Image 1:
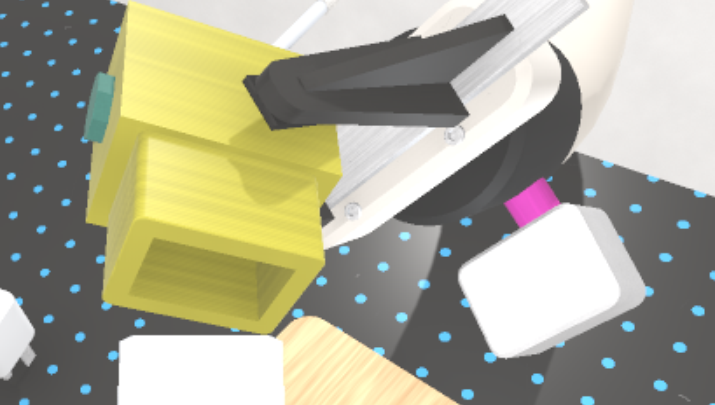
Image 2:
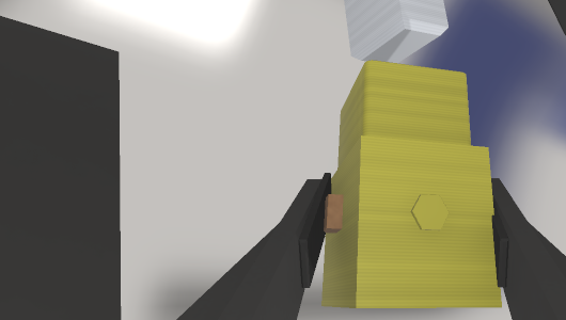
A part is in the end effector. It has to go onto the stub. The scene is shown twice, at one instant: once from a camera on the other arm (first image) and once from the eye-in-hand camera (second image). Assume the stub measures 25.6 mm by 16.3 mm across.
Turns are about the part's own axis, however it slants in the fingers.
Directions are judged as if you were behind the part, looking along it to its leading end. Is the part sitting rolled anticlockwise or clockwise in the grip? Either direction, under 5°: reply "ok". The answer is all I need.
clockwise

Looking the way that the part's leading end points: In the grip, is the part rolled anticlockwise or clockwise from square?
clockwise

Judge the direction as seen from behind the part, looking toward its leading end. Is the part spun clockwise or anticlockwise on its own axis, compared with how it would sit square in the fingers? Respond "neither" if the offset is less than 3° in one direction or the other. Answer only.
clockwise

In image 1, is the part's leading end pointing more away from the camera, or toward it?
toward

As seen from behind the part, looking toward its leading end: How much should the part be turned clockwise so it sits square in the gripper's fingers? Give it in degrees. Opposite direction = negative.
-17
